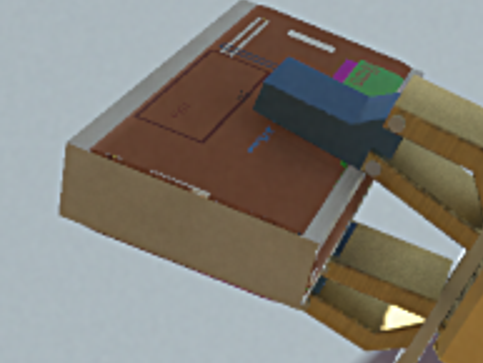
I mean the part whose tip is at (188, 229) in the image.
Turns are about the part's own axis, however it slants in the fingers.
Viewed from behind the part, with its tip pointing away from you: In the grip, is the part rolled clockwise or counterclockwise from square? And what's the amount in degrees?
9 degrees clockwise

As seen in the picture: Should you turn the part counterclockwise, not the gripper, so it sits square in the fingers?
No

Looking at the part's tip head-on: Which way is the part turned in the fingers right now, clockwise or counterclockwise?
Counterclockwise
